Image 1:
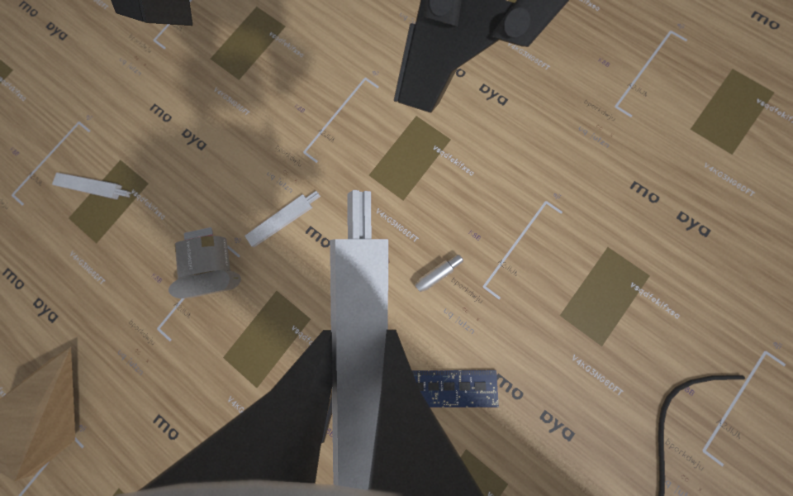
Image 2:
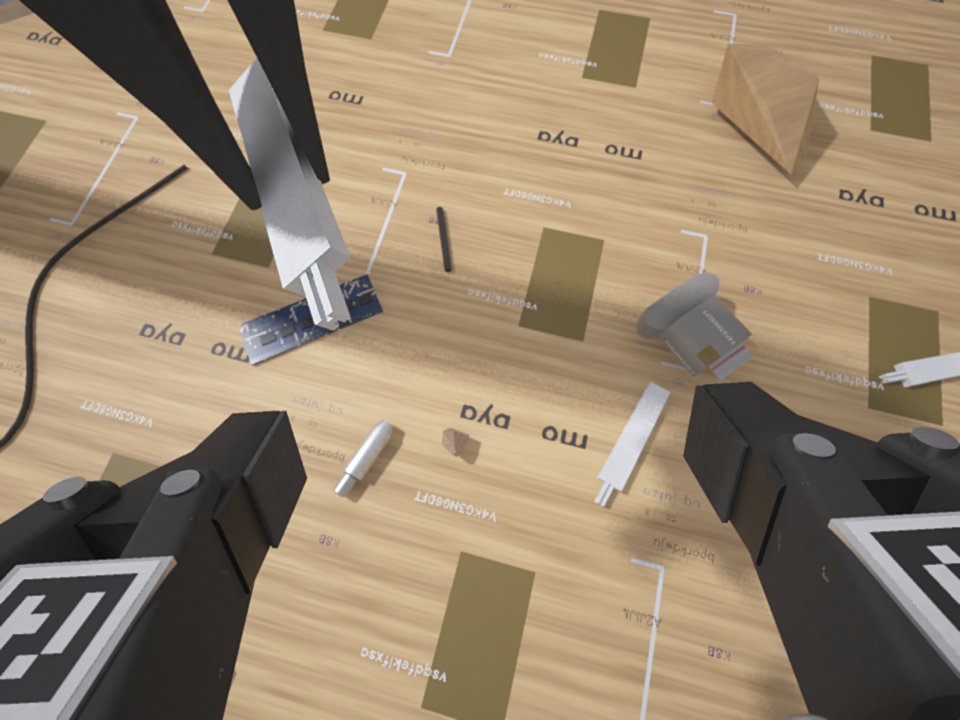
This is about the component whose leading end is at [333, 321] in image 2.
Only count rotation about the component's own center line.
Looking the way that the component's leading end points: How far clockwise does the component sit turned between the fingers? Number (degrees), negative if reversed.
26
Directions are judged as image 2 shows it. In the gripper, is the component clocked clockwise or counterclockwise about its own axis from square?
counterclockwise
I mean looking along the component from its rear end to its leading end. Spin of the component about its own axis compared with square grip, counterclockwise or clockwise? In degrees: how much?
26° clockwise
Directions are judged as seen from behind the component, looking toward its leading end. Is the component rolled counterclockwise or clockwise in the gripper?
clockwise
